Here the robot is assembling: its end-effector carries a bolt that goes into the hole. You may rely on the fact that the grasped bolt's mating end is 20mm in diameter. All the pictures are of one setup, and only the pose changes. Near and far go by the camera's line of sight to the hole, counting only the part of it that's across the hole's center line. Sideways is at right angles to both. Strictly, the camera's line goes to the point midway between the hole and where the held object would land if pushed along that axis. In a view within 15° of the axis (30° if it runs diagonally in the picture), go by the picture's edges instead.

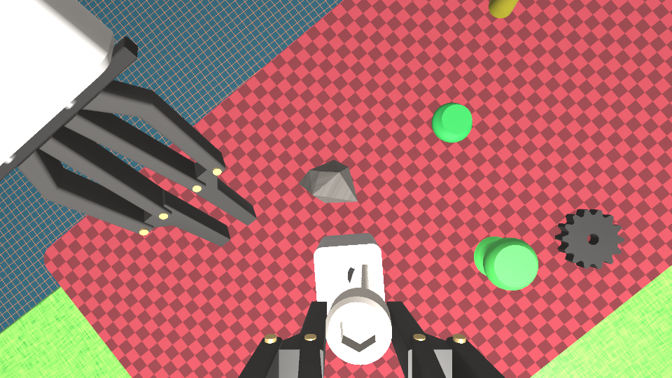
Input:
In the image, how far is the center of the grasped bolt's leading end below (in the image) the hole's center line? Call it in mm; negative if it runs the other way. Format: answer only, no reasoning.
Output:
0
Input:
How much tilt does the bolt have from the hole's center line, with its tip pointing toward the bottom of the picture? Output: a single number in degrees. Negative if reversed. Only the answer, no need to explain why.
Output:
1
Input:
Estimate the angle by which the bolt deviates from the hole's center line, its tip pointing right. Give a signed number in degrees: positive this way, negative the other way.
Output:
5
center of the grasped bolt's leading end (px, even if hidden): (365, 276)
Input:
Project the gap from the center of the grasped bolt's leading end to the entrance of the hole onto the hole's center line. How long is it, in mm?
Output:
Can't tell exactly when looking along the axis: probably 0 to 10 mm. A side view would help.

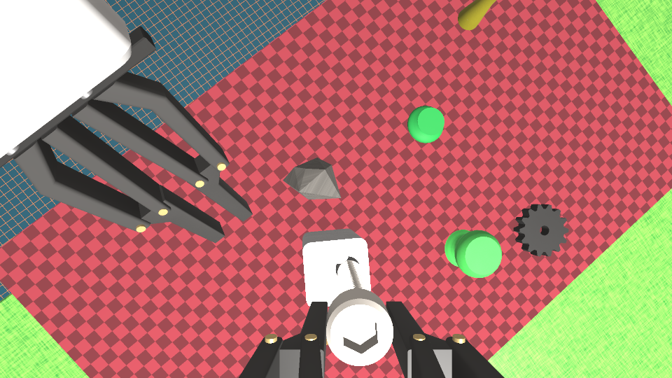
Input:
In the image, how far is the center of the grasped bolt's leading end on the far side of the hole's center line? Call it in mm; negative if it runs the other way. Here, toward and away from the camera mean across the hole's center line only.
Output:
0
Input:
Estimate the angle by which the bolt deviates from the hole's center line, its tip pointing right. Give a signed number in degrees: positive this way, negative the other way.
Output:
5
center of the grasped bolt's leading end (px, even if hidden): (349, 272)
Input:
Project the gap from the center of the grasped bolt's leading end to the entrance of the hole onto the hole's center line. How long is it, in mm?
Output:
Can't tell exactly from this far: probably 0 to 21 mm. A closer look would help.
